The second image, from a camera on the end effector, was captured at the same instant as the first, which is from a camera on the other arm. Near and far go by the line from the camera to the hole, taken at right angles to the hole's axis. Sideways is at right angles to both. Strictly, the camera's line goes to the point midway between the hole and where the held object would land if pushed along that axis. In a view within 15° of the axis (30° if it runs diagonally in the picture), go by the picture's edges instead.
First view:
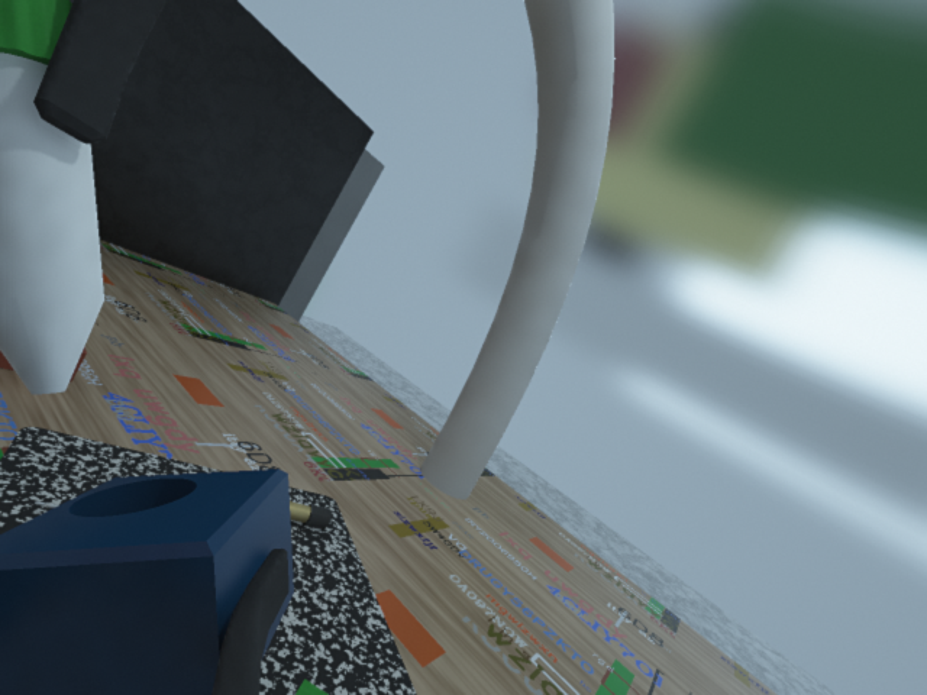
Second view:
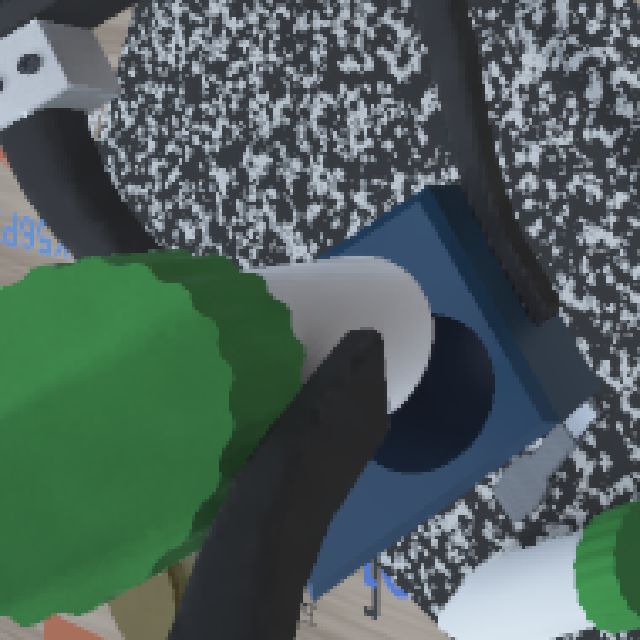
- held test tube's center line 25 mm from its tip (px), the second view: [337, 345]
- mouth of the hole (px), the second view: [420, 392]
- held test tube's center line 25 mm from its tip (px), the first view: [38, 282]
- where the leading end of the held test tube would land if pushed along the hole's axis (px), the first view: [57, 512]
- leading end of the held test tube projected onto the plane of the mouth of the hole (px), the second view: [457, 307]
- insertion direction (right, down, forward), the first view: [0.03, 1.00, 0.05]
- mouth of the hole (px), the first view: [136, 495]
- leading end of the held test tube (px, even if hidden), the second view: [400, 325]
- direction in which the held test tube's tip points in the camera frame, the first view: [0.05, 1.00, 0.05]

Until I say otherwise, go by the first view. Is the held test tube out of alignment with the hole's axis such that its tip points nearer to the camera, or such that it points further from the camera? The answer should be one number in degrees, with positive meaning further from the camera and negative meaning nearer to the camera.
-1
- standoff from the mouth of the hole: 28 mm
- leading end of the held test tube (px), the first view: [48, 392]
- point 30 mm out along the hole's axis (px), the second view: [350, 426]

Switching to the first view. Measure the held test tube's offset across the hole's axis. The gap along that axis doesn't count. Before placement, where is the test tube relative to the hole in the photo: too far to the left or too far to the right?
It's too far to the left.

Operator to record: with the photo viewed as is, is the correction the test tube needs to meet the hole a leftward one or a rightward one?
Rightward
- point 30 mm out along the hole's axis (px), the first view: [128, 376]

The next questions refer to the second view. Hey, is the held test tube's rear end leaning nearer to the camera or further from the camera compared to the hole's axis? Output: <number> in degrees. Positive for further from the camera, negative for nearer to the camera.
-1
